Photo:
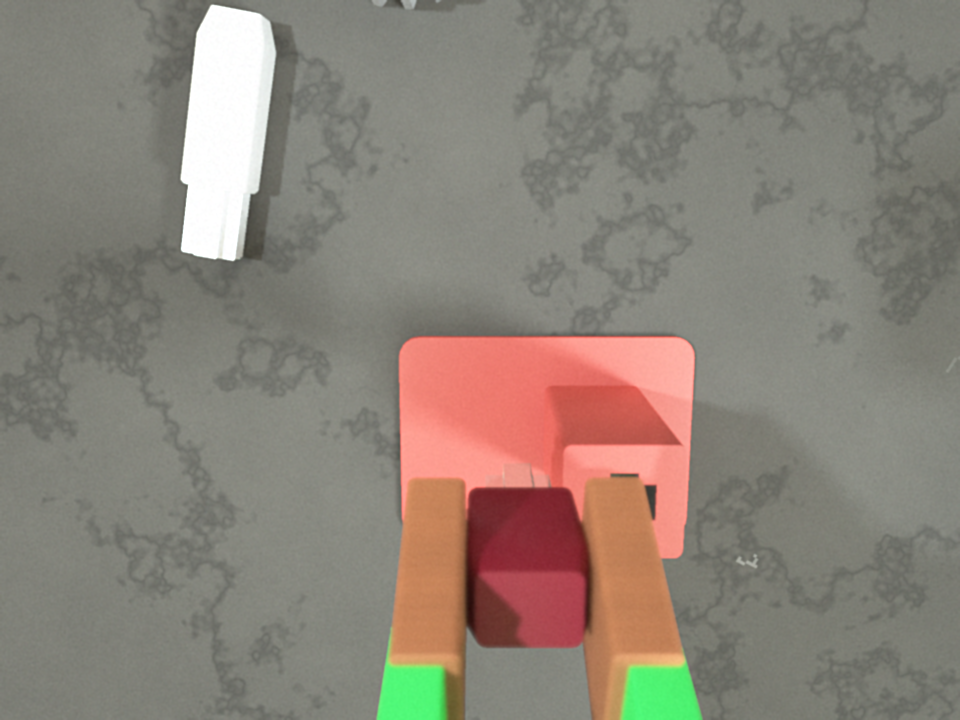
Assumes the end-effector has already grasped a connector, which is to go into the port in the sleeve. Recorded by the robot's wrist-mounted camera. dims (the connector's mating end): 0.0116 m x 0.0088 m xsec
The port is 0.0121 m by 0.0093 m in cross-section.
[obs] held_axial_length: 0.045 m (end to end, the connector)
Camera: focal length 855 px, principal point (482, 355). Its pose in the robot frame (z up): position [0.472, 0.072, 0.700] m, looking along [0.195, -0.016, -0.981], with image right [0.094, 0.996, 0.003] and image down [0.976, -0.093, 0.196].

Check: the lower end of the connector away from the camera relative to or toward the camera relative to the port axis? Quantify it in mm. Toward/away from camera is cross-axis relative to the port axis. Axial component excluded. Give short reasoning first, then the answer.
Tip at (516, 491), port at (623, 502)
Gap along the axis ≈ 2.1 mm
Pushed straight in, it lands at (516, 487)
Its miss has a component of 43.8 px toward the camera
Scale that way ≈ 5.11 px/mm
Offset = 43.8 / 5.11 = 8.6 mm
Final answer: 8.6 mm toward
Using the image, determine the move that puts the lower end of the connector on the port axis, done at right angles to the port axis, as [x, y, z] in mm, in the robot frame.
[4.9, 19.7, 0.0]
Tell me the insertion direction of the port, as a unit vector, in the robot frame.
[0.00, 0.00, -1.00]
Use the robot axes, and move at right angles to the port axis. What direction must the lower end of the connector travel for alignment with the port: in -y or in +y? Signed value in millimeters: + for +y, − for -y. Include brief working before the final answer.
Move right ≈ 18.4 mm, along [-0.19, 0.98, 0.00]
Move away from the camera ≈ 8.6 mm, along [0.98, 0.19, 0.00]
y: 18.4 × 0.98 + 8.6 × 0.19 = 19.7 mm
Final answer: +19.7
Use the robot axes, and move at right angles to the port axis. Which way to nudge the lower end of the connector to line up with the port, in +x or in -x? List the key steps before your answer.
Move right ≈ 18.4 mm, along [-0.19, 0.98, 0.00]
Move away from the camera ≈ 8.6 mm, along [0.98, 0.19, 0.00]
x: 18.4 × -0.19 + 8.6 × 0.98 = 4.9 mm
Final answer: +x
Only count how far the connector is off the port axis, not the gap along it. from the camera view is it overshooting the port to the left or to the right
to the left
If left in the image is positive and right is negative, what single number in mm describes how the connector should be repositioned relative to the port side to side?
-18.4 mm
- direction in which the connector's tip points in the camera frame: [0.00, -0.20, 0.98]
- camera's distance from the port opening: 16.3 cm
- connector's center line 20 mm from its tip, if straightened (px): (521, 535)
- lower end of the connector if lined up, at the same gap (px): (625, 506)
